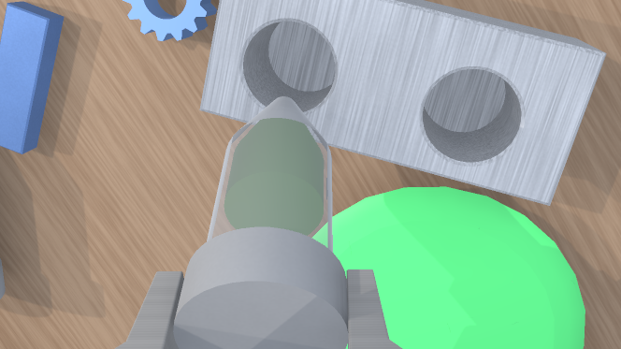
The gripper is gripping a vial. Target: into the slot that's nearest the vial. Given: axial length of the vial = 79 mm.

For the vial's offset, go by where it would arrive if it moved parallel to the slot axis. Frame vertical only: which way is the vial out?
Toward the bottom

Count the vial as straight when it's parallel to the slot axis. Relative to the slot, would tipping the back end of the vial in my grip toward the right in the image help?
No

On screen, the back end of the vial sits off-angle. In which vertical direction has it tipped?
Down

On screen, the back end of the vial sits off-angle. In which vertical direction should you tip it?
Up
